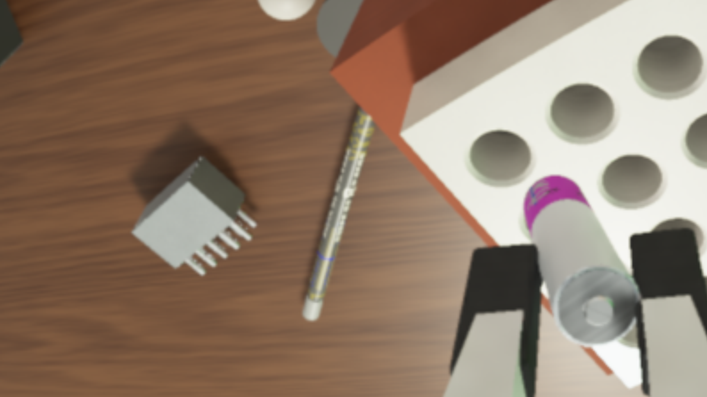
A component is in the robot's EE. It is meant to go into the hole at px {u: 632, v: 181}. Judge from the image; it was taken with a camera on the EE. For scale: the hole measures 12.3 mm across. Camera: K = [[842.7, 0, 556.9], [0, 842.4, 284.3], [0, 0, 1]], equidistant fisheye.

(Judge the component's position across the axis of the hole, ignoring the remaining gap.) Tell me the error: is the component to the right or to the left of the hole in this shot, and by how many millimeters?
To the left, 14.5 millimeters
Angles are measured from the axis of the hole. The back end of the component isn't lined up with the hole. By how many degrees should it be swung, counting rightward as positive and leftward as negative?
-8°
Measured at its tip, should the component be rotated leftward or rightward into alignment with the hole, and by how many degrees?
Rightward, 8°
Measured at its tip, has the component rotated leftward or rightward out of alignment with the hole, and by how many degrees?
Leftward, 8°
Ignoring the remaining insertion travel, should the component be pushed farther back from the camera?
Yes.
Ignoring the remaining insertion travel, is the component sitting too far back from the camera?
No.
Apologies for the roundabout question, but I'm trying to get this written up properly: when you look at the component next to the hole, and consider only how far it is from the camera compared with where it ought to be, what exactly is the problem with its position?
It's too close to the camera
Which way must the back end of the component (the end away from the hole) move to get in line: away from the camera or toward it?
Away from the camera
